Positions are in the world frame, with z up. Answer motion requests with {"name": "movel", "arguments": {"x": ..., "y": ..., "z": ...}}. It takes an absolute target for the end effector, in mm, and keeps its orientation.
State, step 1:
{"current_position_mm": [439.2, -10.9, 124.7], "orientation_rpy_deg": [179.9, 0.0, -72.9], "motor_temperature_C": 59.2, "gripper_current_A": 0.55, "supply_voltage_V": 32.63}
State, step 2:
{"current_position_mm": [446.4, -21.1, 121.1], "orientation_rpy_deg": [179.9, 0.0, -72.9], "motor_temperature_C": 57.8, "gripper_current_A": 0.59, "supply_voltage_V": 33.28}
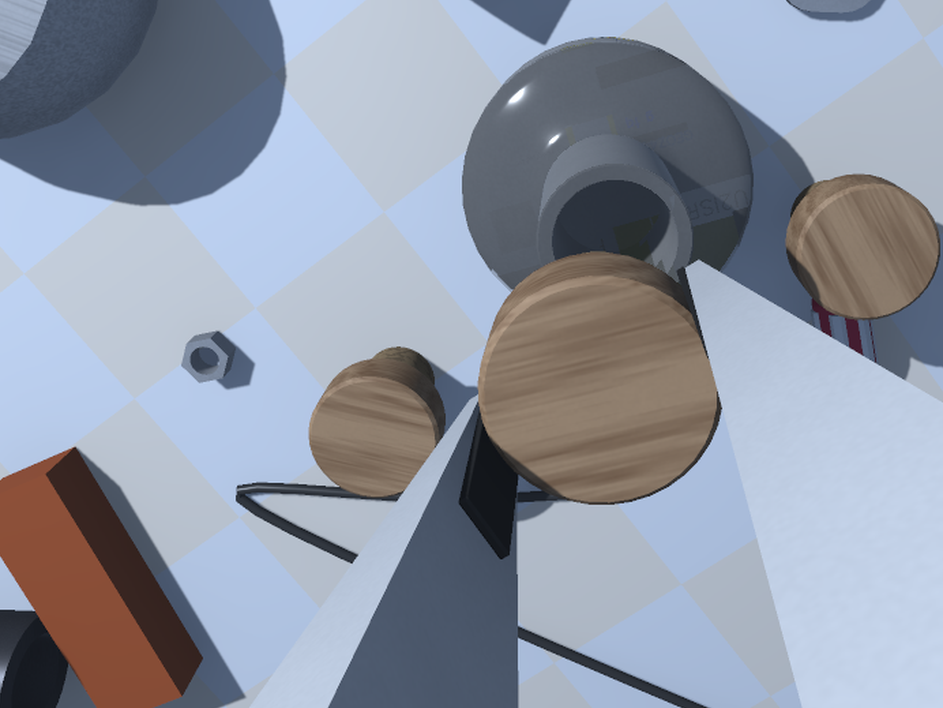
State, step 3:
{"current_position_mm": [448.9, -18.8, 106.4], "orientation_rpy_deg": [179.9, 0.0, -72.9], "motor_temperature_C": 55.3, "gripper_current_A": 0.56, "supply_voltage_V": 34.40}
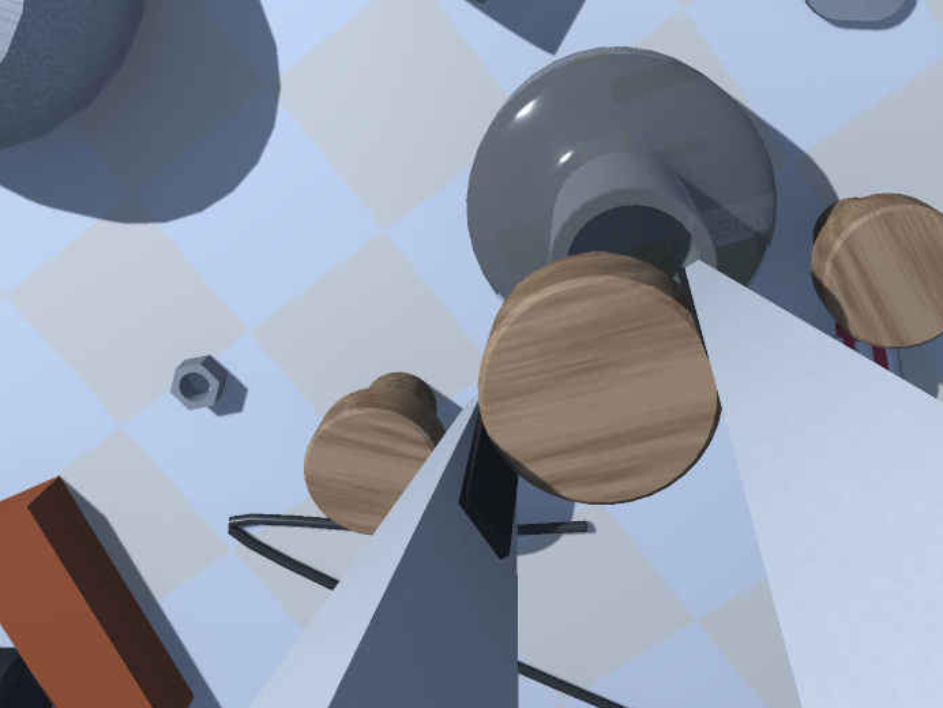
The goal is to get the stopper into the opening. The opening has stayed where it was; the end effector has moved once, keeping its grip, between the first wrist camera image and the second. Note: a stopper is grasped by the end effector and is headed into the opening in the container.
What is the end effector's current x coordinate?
448.9
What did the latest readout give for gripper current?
0.56 A
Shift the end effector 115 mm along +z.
{"name": "movel", "arguments": {"x": 448.9, "y": -18.8, "z": 221.4}}
